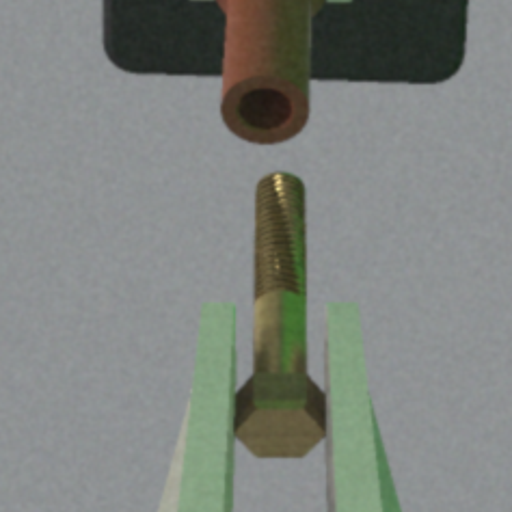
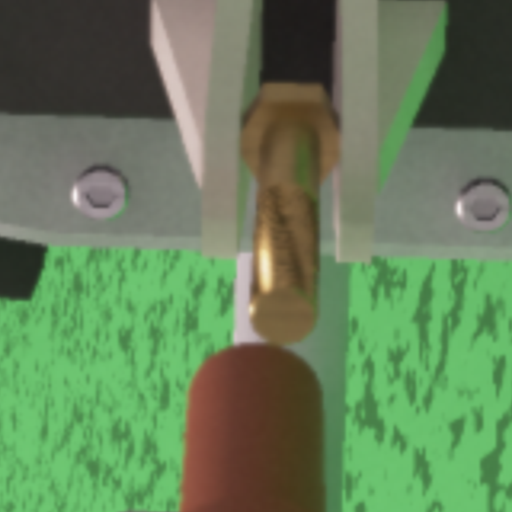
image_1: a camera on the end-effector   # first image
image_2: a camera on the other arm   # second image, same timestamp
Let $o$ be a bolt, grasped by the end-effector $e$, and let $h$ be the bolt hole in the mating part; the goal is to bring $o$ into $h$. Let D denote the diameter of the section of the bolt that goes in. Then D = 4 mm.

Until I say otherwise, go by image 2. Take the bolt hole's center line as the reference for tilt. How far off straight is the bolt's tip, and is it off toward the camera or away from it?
3°, away from the camera
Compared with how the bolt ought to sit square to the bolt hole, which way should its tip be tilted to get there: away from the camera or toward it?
Toward it
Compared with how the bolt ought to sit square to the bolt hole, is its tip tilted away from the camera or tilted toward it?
Away from the camera
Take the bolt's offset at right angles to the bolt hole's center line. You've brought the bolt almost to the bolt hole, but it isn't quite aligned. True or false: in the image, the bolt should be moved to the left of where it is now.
True
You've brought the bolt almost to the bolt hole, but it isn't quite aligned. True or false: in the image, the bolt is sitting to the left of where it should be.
False
